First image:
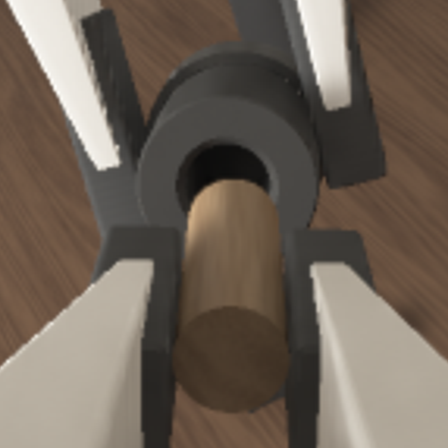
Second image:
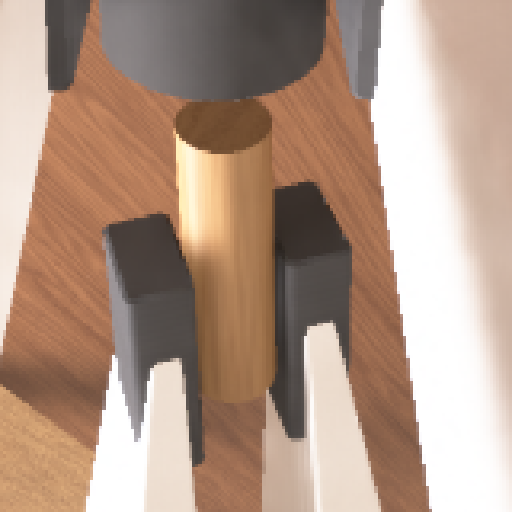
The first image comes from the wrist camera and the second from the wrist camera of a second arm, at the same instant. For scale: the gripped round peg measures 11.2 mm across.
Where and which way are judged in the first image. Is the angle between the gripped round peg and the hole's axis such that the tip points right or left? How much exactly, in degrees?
Left, 3°

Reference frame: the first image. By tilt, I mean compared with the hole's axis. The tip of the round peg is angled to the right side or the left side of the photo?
It is angled to the left side.

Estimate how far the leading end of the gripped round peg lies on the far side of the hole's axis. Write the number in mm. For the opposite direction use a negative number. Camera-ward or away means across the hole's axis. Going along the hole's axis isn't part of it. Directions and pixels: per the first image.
0.3

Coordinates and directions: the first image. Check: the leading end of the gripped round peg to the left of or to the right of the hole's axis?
Right

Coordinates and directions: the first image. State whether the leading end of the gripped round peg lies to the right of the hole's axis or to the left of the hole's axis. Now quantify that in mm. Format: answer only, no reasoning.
Right, 1.8 mm
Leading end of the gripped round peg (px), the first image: [233, 222]
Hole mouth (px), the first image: [227, 187]
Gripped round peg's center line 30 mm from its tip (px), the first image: [231, 320]
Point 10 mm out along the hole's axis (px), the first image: [221, 211]
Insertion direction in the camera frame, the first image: [0.08, -0.40, 0.91]
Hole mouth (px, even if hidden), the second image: [212, 37]
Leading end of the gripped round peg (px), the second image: [223, 122]
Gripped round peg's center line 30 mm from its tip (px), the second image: [230, 313]
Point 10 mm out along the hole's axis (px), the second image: [210, 111]
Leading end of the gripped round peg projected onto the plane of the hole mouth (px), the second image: [225, 32]
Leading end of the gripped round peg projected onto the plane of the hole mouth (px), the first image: [239, 193]
